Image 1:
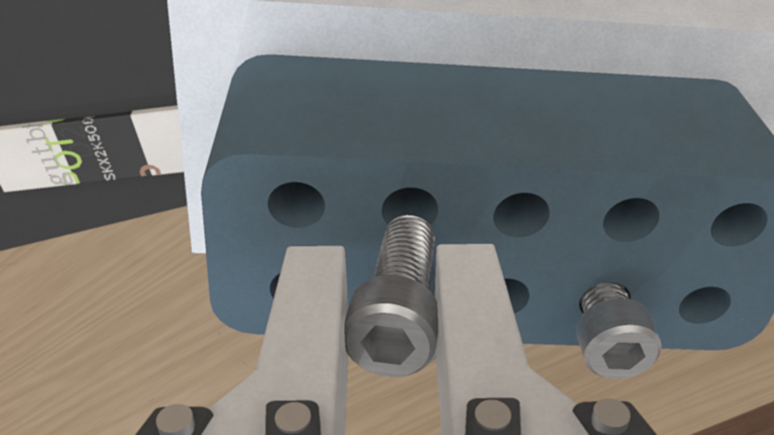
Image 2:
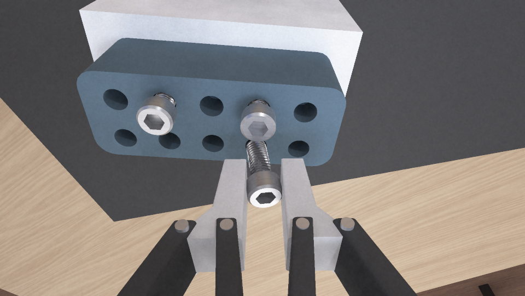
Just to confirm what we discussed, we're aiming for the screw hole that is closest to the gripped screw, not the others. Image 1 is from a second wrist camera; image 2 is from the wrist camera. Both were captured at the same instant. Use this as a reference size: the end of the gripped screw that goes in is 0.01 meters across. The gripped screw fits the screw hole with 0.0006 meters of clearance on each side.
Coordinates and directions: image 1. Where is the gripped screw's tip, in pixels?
(409, 235)

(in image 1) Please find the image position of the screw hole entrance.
(409, 210)

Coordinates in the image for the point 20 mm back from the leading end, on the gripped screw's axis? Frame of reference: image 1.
(397, 297)

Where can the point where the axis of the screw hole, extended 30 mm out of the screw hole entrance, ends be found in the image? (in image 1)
(417, 317)

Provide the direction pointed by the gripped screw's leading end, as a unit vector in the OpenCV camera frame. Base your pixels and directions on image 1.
[0.13, -0.53, 0.84]

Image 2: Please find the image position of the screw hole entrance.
(256, 146)

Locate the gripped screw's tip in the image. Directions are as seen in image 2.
(255, 145)

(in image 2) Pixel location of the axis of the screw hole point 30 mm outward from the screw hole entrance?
(254, 188)

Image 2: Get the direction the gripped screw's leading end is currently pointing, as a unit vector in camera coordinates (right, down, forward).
[-0.14, -0.68, 0.71]

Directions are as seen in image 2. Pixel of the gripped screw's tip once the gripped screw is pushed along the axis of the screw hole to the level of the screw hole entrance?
(256, 141)

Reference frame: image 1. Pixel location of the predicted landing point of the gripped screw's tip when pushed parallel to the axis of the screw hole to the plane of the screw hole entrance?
(409, 223)

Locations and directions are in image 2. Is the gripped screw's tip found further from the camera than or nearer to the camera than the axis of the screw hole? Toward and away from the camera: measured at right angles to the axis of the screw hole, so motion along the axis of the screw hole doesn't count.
nearer

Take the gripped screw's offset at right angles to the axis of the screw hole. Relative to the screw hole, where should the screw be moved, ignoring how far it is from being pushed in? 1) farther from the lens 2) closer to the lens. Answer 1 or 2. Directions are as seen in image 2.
1

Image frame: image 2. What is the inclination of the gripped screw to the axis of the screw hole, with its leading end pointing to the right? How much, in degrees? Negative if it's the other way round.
-9

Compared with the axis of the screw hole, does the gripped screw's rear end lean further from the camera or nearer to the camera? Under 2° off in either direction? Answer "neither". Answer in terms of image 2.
further

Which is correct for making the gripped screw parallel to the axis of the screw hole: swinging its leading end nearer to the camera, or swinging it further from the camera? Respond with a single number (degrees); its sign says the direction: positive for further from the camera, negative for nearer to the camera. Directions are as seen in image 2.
5
